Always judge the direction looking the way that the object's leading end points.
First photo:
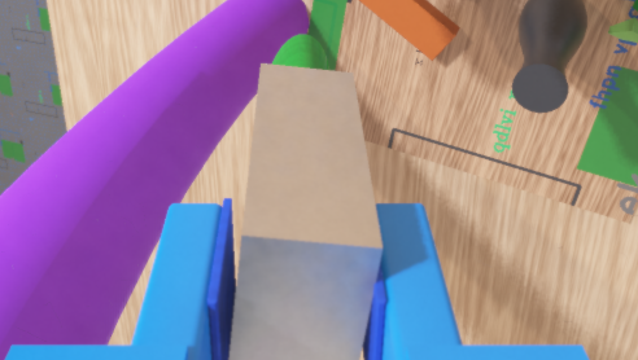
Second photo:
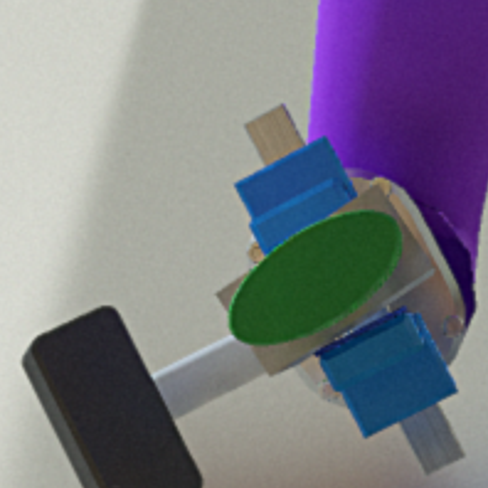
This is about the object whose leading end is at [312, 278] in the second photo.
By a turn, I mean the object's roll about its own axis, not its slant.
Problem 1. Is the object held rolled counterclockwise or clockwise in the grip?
Clockwise

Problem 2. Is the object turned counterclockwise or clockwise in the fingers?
Clockwise
